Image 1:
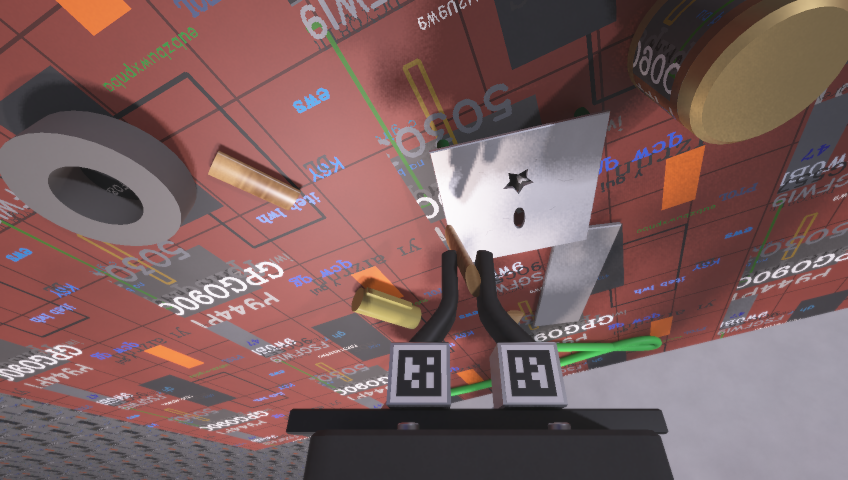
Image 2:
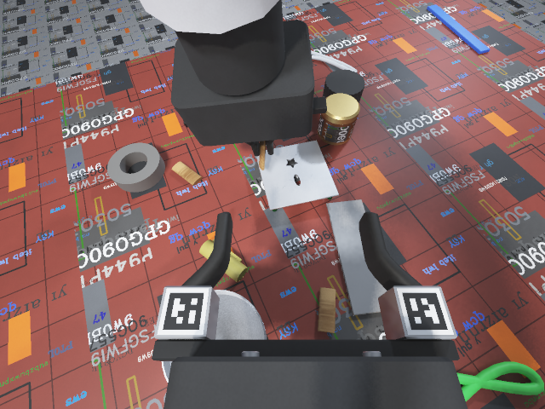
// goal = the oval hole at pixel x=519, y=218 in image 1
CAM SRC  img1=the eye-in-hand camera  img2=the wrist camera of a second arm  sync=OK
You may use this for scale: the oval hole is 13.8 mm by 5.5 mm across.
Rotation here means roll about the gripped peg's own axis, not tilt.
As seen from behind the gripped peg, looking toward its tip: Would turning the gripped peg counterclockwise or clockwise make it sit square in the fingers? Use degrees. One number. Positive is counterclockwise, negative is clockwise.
-14
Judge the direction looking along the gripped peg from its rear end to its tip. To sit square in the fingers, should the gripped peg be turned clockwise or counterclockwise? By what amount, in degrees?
14° clockwise
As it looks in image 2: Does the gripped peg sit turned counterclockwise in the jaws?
Yes
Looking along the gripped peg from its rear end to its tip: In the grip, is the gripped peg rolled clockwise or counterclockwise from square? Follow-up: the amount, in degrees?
14° counterclockwise
